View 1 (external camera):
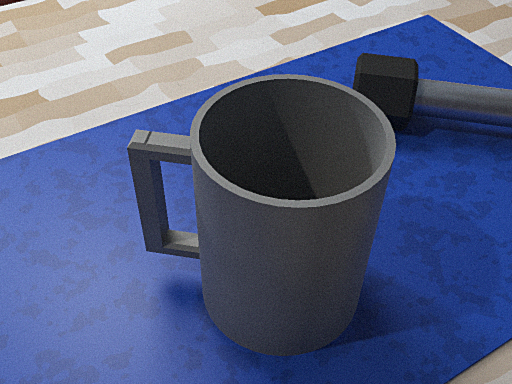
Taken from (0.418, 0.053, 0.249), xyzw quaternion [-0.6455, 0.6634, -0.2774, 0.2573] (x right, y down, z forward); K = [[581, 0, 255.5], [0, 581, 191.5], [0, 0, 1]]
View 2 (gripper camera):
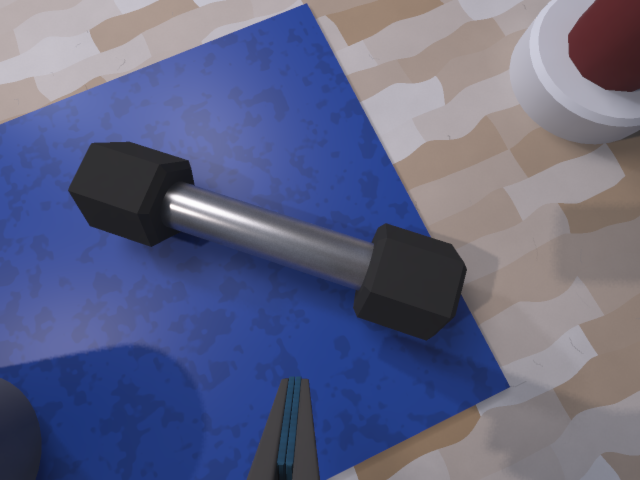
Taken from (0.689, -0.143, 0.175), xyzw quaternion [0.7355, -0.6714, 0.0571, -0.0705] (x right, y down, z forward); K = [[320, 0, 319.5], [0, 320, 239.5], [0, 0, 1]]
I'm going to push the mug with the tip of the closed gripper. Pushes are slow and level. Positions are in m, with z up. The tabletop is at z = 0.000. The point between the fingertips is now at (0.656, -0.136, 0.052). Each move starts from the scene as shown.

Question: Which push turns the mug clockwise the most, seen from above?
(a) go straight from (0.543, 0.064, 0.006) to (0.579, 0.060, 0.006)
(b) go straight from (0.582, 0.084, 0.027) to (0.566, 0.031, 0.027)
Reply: (a)
